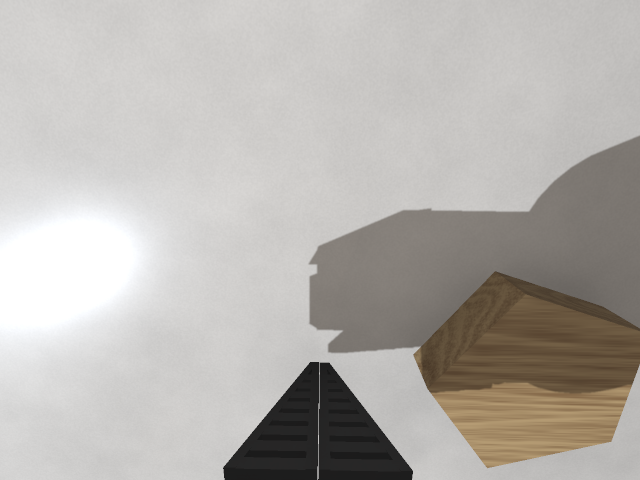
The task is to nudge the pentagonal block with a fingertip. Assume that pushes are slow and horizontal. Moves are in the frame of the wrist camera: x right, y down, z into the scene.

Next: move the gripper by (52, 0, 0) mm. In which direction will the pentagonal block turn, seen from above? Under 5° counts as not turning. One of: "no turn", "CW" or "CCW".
no turn
